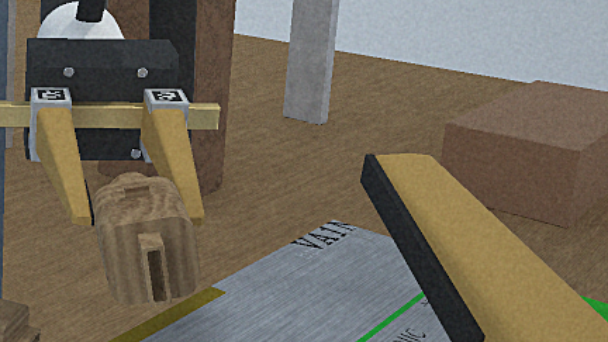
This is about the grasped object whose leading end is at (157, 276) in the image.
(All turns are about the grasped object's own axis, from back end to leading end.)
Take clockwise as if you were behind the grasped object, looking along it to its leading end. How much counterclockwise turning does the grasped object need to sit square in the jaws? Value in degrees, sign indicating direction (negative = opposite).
12
